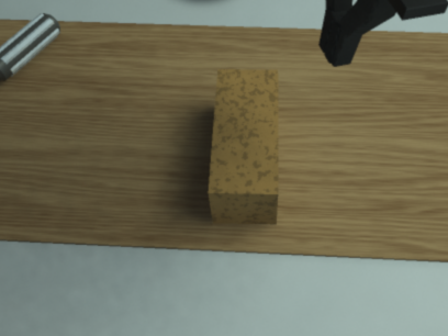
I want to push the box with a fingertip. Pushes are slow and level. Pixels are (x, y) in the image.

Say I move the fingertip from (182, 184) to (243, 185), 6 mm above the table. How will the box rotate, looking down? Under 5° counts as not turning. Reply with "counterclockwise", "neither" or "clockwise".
counterclockwise

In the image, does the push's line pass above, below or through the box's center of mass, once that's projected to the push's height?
Below it
